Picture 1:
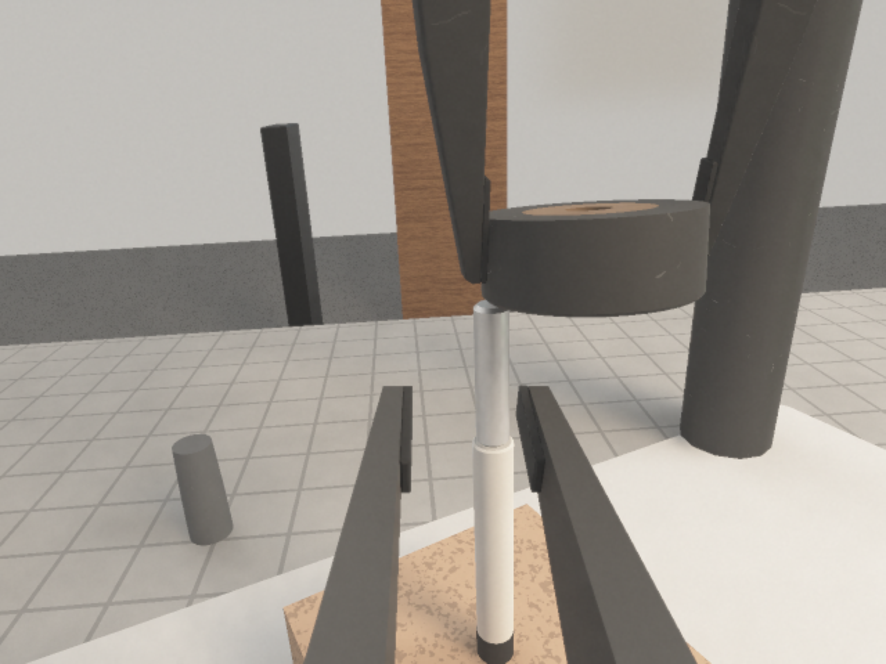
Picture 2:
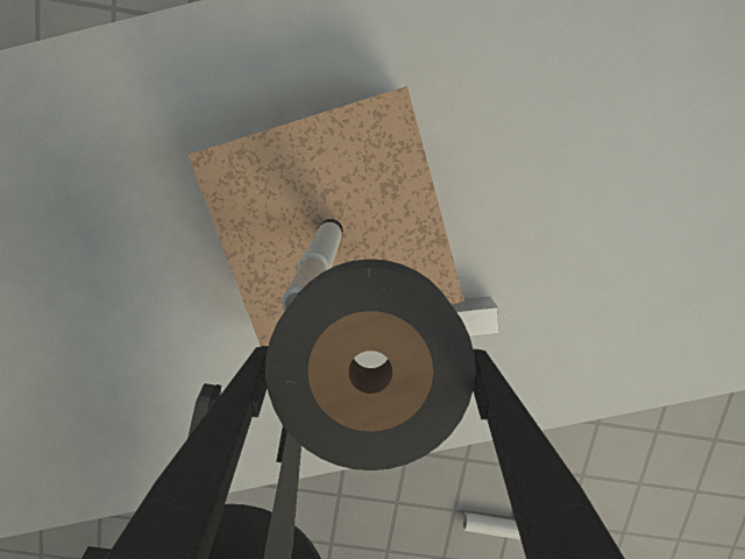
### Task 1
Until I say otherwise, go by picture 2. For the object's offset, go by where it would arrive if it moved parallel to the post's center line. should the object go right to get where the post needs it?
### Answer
no
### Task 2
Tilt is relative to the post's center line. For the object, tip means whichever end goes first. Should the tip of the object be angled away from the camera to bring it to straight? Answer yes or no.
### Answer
no
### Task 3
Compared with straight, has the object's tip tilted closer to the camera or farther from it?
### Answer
Farther from the camera.
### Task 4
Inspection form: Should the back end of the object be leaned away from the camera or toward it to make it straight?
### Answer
The back end should be leaned 6° away from the camera.
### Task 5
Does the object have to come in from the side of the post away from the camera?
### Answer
Yes
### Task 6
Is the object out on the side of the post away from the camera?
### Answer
Yes
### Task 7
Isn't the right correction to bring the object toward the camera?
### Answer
Yes
